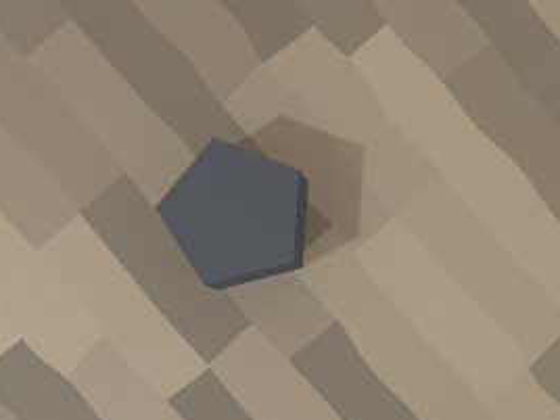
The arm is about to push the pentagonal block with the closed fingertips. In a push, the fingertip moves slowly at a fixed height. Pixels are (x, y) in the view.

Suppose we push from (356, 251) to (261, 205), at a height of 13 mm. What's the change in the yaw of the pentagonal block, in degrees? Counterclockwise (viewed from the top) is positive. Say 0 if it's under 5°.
20
